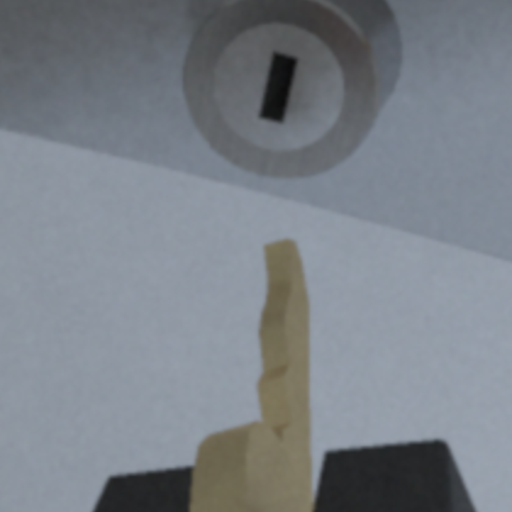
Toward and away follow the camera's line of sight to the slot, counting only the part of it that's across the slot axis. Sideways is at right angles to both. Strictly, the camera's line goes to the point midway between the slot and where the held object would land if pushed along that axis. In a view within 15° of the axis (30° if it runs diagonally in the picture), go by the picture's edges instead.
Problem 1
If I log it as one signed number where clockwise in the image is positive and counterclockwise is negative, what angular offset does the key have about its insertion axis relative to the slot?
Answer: -27°
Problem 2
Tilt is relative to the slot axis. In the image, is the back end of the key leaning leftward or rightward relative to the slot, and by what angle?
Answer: Rightward, 13°
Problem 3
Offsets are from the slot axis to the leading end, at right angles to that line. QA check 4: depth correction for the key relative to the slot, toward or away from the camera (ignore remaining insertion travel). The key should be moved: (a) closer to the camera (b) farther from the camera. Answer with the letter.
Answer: a
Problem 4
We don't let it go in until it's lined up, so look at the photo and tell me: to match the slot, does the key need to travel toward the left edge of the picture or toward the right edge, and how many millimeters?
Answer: Toward the left edge, 8 mm
